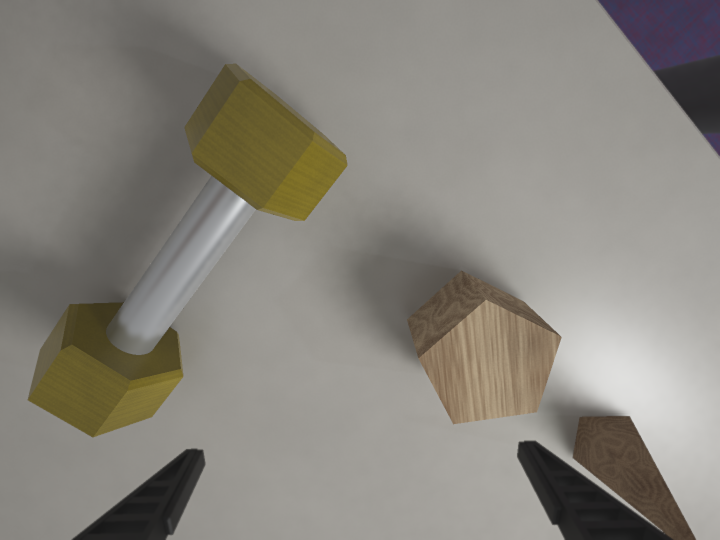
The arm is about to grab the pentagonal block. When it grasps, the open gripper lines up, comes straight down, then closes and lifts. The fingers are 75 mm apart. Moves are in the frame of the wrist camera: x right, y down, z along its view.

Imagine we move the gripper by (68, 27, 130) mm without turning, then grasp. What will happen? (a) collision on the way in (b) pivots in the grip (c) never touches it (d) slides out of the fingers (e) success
d

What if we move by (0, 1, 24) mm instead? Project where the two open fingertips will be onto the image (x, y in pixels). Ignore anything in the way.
(235, 423) and (486, 417)

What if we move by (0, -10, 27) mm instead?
(238, 384) and (483, 378)

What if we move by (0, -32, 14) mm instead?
(224, 314) and (497, 308)

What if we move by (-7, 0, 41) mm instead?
(231, 402) and (451, 397)

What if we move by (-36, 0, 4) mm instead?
(64, 449) and (366, 442)

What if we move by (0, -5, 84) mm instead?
(276, 358) and (444, 354)
